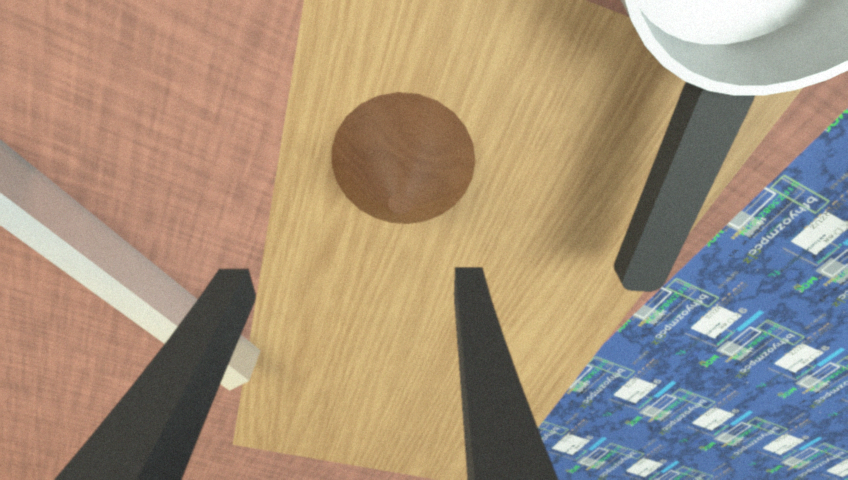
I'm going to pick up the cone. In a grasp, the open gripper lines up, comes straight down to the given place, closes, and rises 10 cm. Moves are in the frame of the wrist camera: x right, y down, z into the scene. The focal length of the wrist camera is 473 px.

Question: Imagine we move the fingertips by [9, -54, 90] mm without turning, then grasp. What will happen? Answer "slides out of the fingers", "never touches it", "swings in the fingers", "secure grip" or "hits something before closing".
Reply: slides out of the fingers
